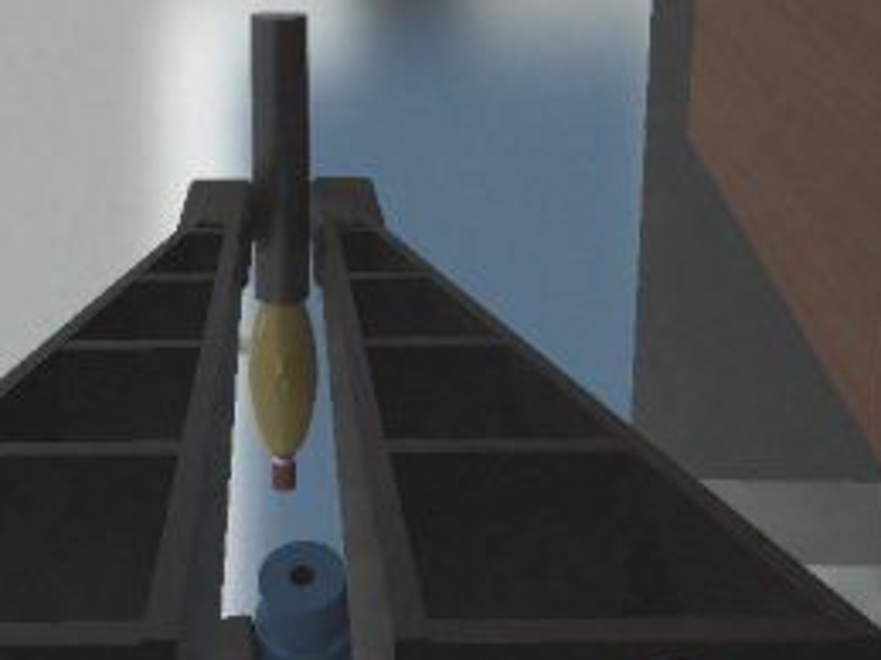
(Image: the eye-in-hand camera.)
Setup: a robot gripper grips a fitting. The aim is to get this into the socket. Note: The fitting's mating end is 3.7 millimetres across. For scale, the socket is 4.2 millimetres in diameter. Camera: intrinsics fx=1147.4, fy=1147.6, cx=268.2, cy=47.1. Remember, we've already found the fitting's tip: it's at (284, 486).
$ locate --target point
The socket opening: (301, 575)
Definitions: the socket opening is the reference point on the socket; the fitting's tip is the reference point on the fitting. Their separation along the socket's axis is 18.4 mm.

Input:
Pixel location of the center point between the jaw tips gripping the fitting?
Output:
(281, 207)

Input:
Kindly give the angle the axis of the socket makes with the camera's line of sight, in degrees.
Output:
42.4°

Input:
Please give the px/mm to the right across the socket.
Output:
6.3

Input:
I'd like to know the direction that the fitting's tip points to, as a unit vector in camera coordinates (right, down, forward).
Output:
[0.01, 0.99, 0.15]

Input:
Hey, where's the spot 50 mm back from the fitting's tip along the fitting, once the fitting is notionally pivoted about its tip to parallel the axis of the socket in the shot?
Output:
(246, 204)

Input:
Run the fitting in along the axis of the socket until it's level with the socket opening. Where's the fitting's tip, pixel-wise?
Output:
(295, 574)

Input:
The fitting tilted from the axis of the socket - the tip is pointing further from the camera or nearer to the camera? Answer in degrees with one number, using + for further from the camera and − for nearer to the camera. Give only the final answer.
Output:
-13.9

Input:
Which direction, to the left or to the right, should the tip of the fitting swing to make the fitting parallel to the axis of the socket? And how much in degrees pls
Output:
right, 6.5°

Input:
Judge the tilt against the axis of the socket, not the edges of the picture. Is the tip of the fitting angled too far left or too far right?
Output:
Too far left
